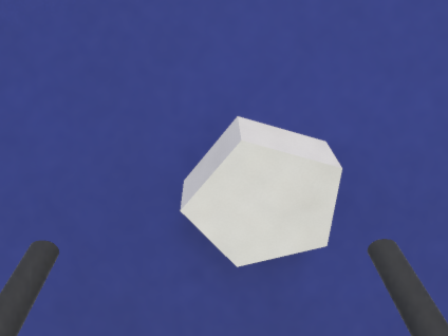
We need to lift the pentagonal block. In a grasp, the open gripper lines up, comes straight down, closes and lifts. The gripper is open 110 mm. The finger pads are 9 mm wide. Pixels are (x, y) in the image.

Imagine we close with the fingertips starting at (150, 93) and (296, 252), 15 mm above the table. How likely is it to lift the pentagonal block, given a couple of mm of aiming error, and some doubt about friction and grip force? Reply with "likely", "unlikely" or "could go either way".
could go either way
